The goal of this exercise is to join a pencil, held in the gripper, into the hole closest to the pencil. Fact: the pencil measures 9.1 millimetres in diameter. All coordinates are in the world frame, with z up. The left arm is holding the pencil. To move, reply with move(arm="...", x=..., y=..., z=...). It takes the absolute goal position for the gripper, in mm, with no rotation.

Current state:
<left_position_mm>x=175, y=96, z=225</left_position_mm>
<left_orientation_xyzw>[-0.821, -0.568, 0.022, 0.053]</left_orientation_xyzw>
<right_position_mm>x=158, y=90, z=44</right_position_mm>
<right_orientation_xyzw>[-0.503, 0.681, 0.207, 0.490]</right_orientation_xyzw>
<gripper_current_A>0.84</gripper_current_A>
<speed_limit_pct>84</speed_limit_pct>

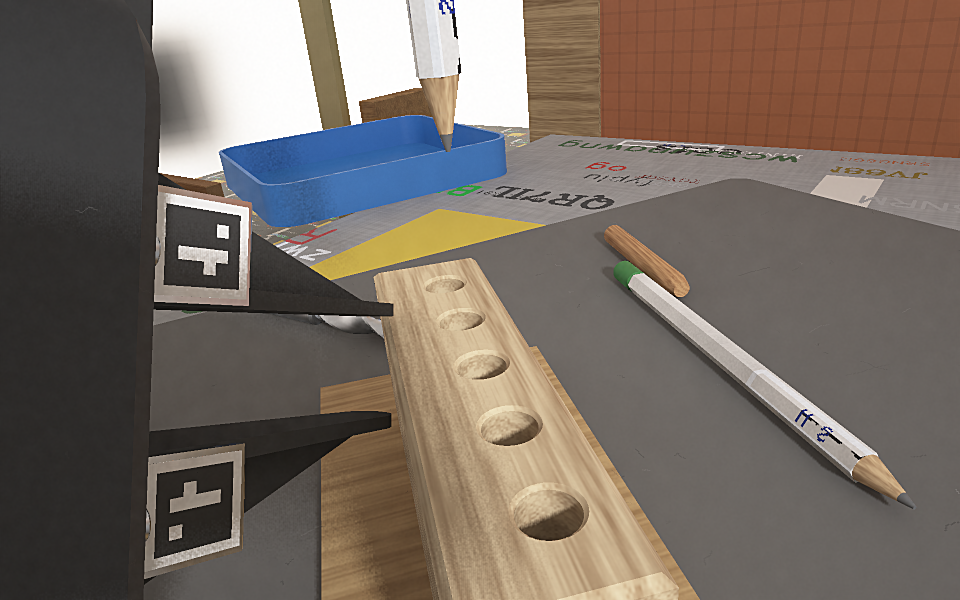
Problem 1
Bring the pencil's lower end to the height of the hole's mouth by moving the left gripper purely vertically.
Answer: move(arm="left", x=175, y=96, z=188)
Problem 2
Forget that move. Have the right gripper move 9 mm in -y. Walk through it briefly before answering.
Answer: Now at x=158, y=90, z=44
Move by x=0, y=-9, z=0
x: 158 + 0 = 158
y: 90 - 9 = 81
z: 44 + 0 = 44
Final answer: move(arm="right", x=158, y=81, z=44)
